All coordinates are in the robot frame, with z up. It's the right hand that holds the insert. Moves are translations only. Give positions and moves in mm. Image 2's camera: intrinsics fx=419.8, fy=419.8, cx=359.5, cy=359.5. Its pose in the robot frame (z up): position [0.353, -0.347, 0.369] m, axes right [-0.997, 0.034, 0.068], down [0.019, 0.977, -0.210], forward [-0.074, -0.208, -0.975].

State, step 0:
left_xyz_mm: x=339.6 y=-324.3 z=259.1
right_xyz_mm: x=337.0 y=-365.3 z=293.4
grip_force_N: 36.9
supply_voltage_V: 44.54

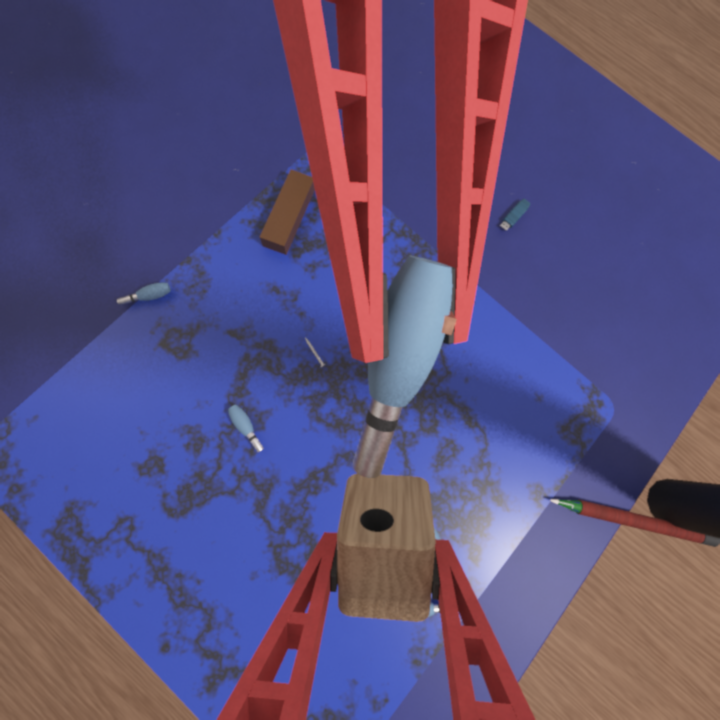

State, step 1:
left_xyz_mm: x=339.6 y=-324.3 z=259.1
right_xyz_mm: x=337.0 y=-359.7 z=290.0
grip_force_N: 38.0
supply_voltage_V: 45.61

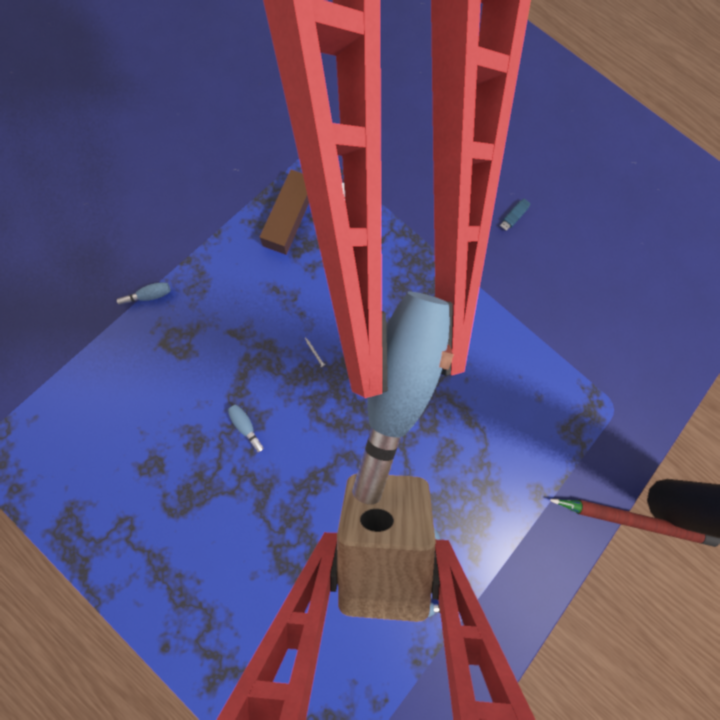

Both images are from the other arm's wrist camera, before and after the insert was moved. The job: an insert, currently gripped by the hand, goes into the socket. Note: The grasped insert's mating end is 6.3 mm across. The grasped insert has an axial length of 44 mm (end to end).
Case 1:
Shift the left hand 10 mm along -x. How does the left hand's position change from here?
x=-10.0 y=0.0 z=0.0
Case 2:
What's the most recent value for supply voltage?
45.61 V
